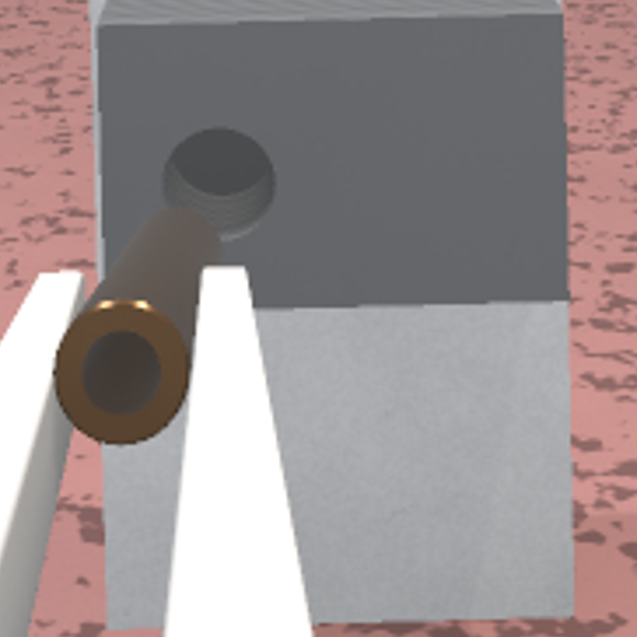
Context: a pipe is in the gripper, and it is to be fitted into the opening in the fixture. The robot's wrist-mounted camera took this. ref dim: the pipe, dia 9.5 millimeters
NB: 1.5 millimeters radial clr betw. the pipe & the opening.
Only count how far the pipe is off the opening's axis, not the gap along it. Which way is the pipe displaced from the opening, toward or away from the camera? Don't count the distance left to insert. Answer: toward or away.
away

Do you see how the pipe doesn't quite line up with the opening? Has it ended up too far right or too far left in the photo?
It's ended up too far left.

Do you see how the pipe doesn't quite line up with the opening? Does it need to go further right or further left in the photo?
It needs to go further right.

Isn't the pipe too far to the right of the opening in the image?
No

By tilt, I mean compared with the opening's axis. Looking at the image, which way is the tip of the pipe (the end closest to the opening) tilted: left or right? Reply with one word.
right

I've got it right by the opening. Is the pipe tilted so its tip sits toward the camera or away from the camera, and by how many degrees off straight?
Tip away from the camera, 13°
